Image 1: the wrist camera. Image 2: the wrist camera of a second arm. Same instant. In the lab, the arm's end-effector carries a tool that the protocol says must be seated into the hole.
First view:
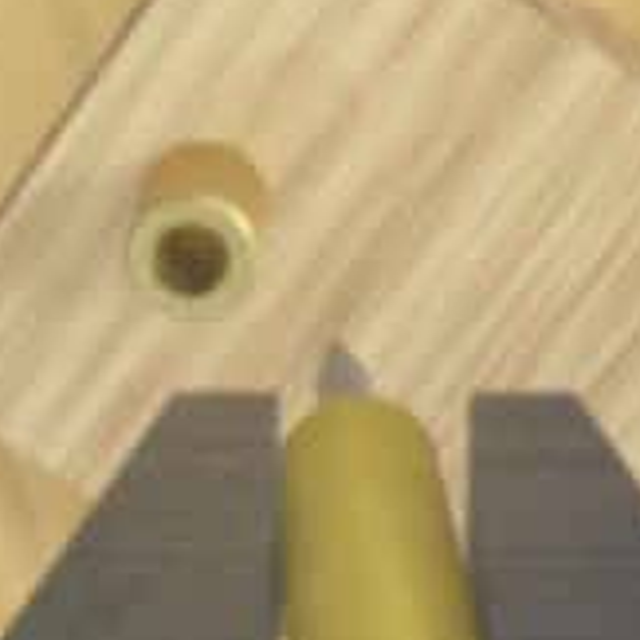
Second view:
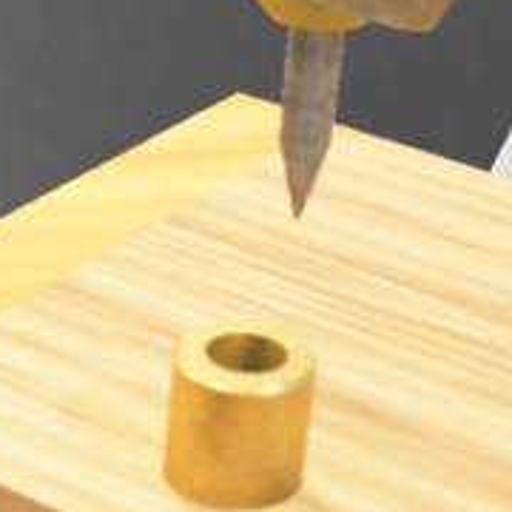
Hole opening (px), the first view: (190, 260)
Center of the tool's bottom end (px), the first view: (335, 340)
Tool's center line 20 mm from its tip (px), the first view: (361, 503)
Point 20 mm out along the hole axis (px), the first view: (154, 406)
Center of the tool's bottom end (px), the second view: (296, 217)
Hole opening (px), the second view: (246, 352)
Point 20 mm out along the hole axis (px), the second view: (277, 87)
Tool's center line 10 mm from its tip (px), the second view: (311, 83)
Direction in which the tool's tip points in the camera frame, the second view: [-0.02, 0.88, 0.48]
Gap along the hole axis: 5.4 mm
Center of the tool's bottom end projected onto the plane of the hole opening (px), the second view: (288, 283)
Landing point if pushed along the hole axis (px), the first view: (338, 303)

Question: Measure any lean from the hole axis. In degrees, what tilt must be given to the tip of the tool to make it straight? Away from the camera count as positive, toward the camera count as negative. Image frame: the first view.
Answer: -2°

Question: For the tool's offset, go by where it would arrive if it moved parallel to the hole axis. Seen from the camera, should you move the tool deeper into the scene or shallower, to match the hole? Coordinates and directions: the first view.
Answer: Shallower

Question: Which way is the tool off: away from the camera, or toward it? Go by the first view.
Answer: away

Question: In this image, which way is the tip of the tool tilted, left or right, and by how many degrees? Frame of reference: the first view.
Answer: Left, 7 degrees

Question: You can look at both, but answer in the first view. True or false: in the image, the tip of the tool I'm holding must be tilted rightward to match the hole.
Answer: True
